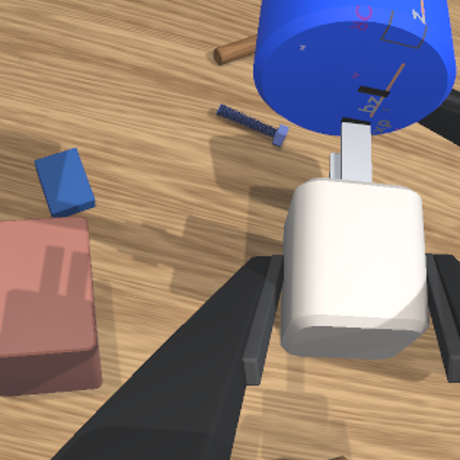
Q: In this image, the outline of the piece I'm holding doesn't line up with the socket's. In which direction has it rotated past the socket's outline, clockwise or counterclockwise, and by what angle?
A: Counterclockwise, 5°.
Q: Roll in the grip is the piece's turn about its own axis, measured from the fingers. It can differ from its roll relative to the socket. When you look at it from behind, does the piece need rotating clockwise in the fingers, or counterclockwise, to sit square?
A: counterclockwise
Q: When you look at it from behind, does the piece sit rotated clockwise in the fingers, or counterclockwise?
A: clockwise
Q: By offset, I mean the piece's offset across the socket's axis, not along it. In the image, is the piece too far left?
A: Yes
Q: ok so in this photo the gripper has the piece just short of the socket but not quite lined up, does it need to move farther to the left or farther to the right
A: farther to the right
